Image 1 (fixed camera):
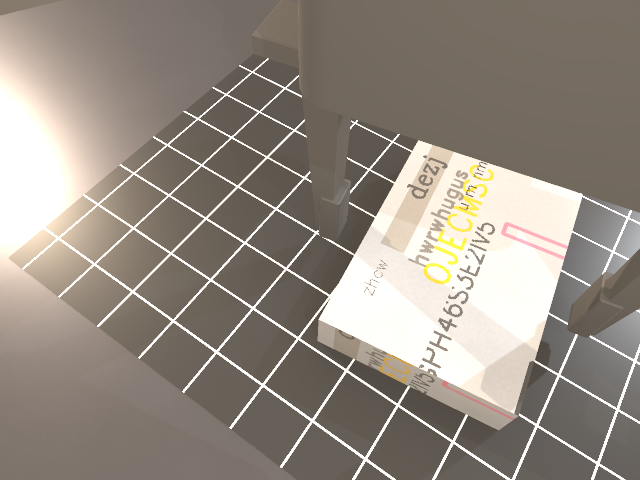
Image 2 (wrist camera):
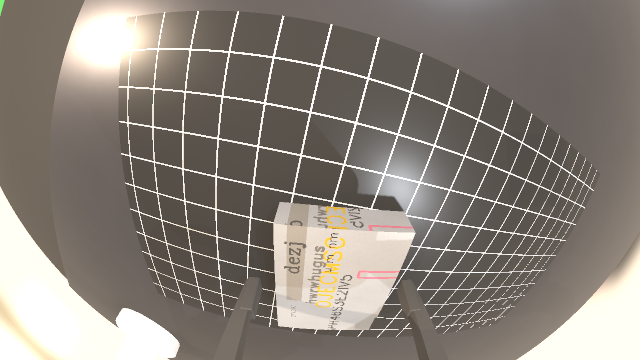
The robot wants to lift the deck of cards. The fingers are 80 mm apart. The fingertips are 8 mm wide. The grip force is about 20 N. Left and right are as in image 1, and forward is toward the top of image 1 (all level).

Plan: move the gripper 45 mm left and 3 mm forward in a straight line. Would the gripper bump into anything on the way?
Yes
